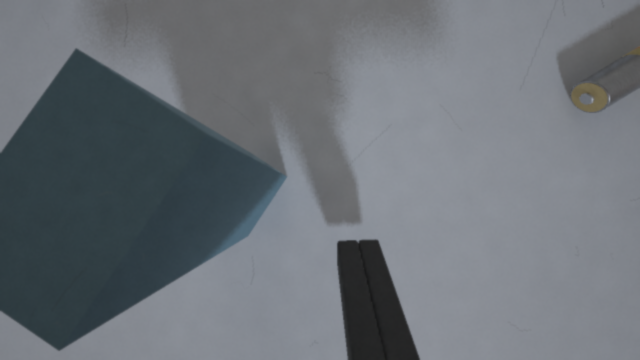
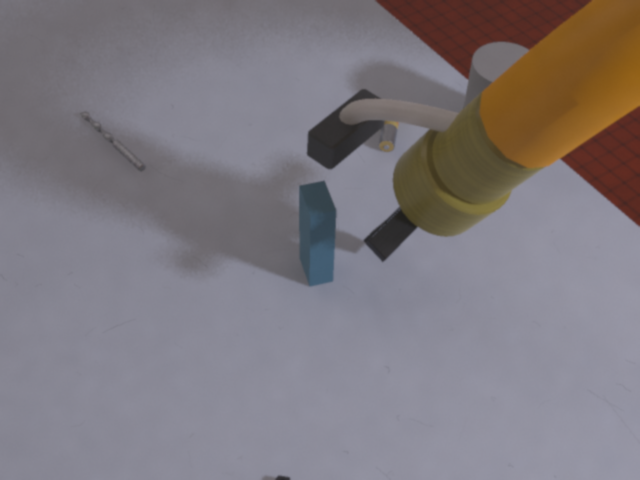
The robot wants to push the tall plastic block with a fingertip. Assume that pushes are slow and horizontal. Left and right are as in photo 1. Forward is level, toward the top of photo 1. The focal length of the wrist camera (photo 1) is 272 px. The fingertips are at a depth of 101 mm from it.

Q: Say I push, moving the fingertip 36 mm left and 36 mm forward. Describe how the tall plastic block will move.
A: It slides, and turns counterclockwise by about 30° (seen from above).
